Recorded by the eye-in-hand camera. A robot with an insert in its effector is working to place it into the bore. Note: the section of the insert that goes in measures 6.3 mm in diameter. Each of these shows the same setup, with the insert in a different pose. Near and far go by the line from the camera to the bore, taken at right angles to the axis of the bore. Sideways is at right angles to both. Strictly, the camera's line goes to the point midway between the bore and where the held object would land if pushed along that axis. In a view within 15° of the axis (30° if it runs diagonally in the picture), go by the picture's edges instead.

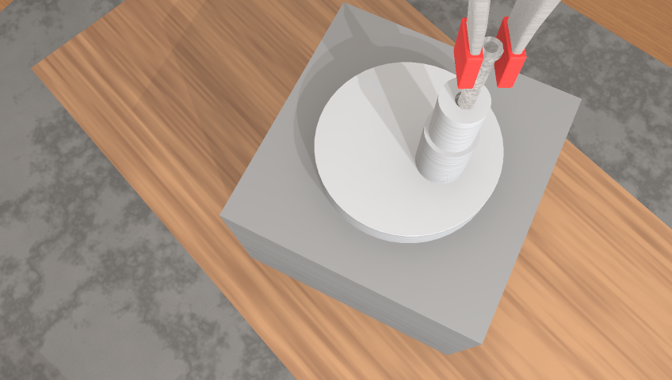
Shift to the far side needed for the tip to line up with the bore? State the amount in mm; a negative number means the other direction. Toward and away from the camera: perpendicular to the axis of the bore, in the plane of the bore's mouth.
1.6
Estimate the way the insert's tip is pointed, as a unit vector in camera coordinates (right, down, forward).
[-0.03, 0.40, 0.92]

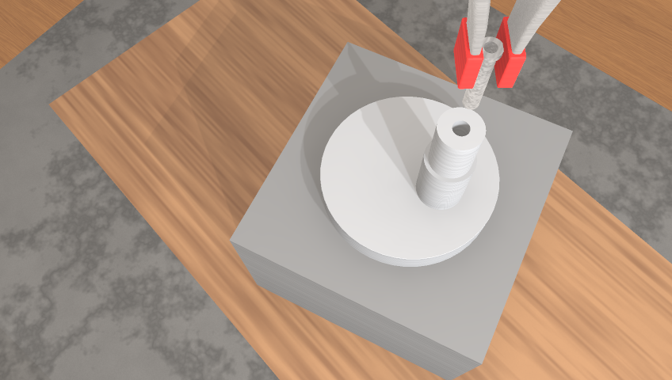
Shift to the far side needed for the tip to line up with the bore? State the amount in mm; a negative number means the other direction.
0.0
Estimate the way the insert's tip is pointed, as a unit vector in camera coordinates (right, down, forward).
[0.02, 0.39, 0.92]

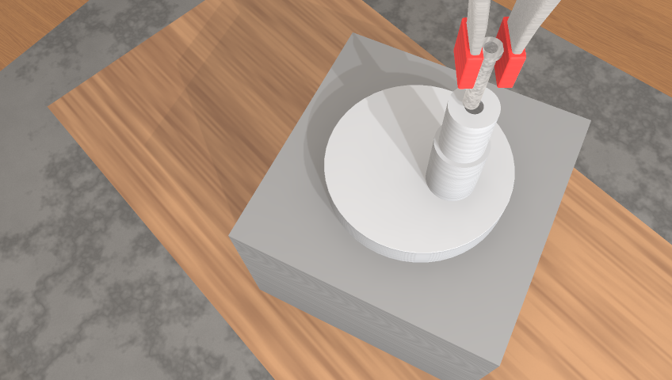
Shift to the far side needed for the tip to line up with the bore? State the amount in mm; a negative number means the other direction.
0.6
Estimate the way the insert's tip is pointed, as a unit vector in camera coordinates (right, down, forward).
[0.02, 0.39, 0.92]

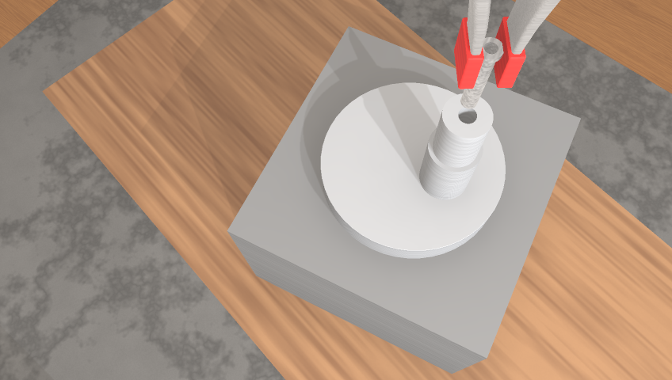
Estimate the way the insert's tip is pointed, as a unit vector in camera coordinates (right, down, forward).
[0.00, 0.37, 0.93]

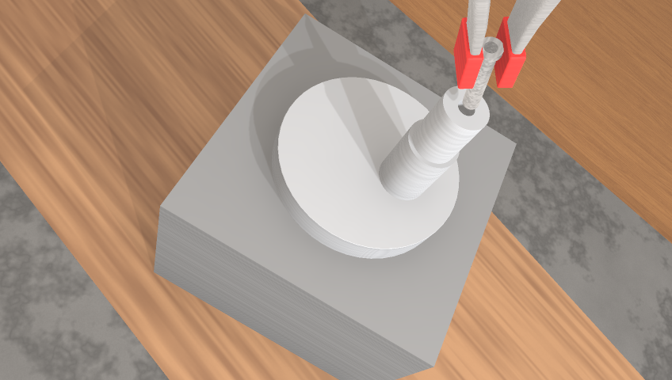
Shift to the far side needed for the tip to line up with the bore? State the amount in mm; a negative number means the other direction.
1.3
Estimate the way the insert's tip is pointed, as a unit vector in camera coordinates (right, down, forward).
[0.02, 0.39, 0.92]

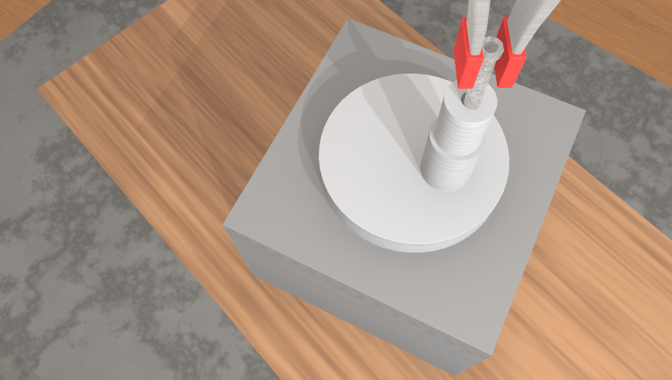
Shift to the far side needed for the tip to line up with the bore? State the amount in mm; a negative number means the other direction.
1.5
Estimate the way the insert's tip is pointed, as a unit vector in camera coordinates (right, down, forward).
[0.04, 0.39, 0.92]
